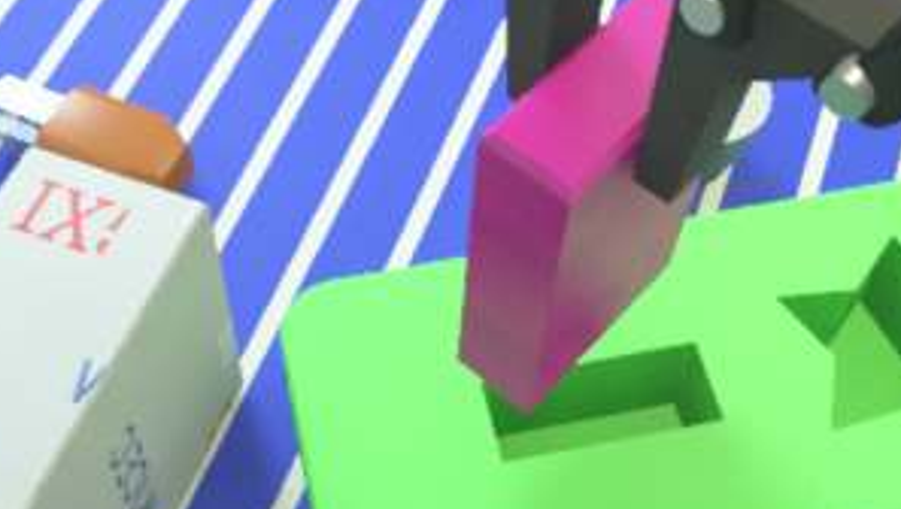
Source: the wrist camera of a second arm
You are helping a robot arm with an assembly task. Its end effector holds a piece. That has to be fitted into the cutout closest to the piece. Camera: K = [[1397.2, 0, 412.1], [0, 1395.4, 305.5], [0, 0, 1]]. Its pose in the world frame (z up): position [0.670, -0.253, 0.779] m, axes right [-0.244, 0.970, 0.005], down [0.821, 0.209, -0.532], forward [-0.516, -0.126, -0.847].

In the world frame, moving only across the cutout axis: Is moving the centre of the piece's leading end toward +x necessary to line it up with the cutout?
yes

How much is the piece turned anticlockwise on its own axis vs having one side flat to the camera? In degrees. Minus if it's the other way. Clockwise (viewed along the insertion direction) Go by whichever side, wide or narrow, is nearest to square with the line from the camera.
-27.6

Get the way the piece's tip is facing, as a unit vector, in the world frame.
[-0.05, -0.02, -1.00]

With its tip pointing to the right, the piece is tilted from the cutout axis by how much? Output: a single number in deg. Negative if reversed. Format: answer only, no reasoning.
-1.4

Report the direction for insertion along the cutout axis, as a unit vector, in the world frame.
[0.00, 0.00, -1.00]

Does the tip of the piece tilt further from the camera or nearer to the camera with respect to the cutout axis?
further

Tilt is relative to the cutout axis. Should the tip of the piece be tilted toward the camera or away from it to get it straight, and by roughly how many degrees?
Toward the camera, 2.6°

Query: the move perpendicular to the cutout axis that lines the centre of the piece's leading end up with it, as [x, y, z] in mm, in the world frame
[5.6, 7.8, 0.0]

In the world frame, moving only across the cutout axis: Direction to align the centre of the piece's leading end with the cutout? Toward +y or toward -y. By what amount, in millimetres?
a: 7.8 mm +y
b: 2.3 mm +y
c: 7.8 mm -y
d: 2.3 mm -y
a

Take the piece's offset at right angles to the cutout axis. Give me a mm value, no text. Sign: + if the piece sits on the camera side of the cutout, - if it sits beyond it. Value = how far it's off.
-5.6

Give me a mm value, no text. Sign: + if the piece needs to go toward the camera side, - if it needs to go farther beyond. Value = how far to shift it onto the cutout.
5.6

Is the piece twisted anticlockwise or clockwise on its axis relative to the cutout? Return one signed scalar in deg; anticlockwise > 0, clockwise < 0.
35.9

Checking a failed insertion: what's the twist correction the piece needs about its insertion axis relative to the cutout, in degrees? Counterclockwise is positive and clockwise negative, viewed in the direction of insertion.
-35.9°
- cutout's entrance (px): (601, 400)
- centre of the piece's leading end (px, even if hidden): (564, 315)
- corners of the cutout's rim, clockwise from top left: (479, 381), (695, 341), (724, 419), (502, 463)
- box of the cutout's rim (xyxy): [479, 341, 724, 463]
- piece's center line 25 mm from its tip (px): (586, 221)
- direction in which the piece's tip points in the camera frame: [-0.02, 0.49, 0.87]
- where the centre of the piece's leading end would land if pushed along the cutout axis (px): (556, 357)
